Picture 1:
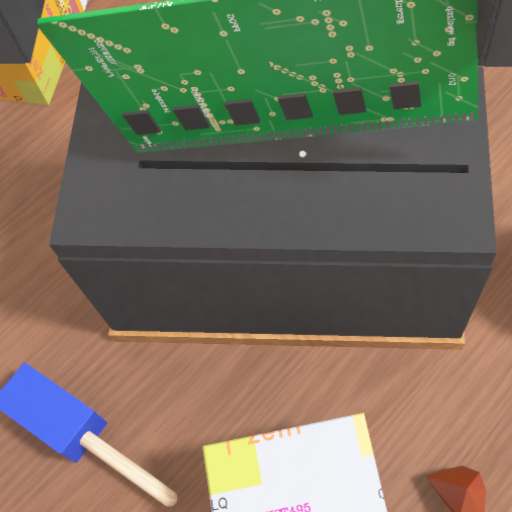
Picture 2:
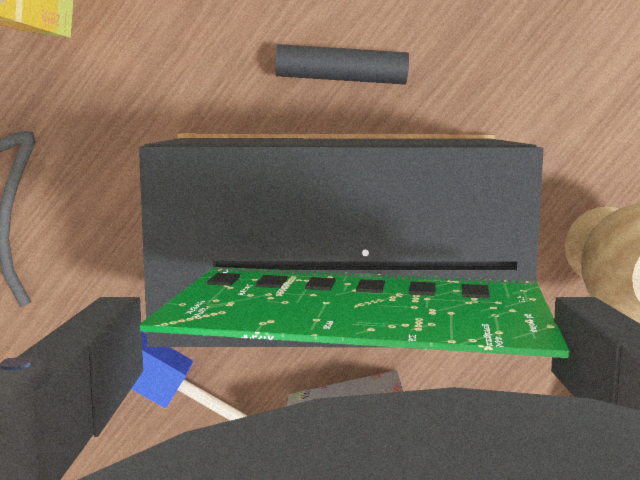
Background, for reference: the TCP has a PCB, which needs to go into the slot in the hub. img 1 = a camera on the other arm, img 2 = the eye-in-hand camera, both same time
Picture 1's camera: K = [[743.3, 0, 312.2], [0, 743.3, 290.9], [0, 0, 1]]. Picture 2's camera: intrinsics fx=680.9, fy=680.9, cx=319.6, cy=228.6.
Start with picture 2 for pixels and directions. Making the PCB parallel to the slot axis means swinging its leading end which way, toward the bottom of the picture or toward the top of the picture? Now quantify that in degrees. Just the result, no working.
Down, 2 deg

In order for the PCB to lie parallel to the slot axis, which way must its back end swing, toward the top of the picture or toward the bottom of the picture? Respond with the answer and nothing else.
Up

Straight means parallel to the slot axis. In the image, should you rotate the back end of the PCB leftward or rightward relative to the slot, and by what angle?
Rightward, 10°

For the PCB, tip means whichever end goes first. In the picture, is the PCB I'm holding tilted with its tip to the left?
No

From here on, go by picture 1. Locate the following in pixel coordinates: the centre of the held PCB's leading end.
(299,135)

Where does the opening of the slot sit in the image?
(302,166)

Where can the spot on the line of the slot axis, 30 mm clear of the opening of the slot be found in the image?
(297,101)

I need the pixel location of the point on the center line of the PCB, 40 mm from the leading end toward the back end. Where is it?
(260,36)

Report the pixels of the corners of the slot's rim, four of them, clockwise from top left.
(143,160), (463,164), (464,172), (142,168)

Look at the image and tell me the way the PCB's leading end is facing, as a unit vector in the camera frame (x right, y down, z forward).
[0.21, 0.36, 0.91]

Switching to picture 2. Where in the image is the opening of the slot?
(365,265)

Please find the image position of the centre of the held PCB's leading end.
(368,276)

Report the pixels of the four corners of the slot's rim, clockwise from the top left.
(217,261), (513,261), (512,270), (217,269)

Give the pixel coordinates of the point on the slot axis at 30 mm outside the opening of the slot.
(372,289)

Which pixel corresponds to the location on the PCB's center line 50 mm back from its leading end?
(344,335)

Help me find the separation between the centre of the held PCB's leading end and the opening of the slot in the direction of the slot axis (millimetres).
15 mm

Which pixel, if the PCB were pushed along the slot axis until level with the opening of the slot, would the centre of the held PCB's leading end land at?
(365,264)

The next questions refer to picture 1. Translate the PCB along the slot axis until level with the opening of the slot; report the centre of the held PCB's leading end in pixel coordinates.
(302,166)
